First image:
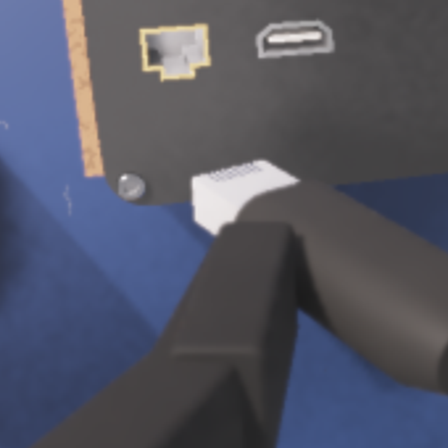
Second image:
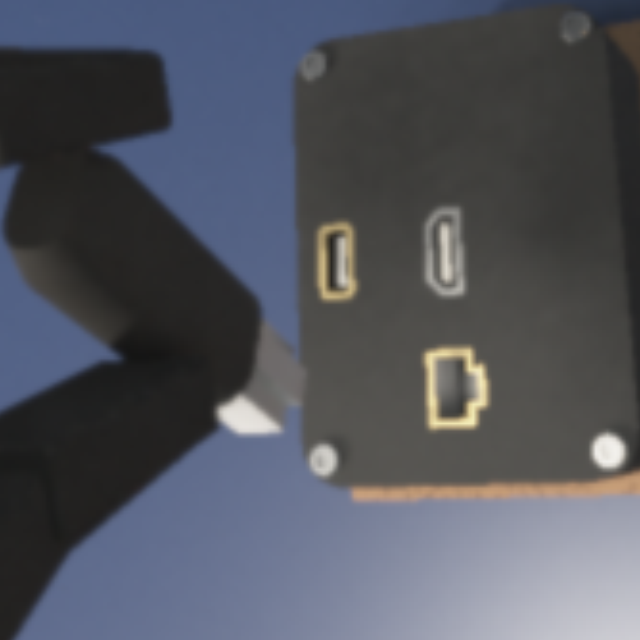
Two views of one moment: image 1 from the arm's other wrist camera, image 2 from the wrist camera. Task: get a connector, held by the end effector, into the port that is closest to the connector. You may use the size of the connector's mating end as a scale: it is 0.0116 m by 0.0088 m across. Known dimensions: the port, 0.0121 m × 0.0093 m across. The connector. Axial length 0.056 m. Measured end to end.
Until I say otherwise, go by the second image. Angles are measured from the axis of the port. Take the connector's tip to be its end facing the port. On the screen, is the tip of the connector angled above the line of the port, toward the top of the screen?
No
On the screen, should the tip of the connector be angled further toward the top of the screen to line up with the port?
Yes
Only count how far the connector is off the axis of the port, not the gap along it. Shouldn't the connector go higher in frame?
Yes
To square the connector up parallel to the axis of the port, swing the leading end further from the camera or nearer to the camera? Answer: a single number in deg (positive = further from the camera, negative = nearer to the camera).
0
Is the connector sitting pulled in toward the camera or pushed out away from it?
Pulled in toward the camera, 1 mm.
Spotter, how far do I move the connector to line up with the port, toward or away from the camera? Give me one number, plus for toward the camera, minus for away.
-1 mm
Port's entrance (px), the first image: (175, 47)
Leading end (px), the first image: (228, 189)
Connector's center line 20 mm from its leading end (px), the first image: (302, 237)
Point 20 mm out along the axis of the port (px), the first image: (186, 73)
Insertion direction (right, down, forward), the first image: [-0.26, -0.42, 0.87]
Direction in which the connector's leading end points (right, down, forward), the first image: [-0.58, -0.36, 0.73]
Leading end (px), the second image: (267, 390)
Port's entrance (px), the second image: (451, 388)
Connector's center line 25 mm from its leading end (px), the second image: (182, 315)
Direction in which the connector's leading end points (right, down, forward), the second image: [0.35, 0.55, 0.76]
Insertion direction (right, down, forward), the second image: [0.37, 0.23, 0.90]
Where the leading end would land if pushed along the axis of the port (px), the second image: (457, 394)
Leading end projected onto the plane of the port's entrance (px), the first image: (169, 53)
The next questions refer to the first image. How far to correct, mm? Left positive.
-2 mm
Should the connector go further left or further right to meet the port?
right
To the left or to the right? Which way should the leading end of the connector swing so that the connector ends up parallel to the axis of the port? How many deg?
19° right
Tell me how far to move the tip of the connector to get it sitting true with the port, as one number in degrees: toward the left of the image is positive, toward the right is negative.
-19°
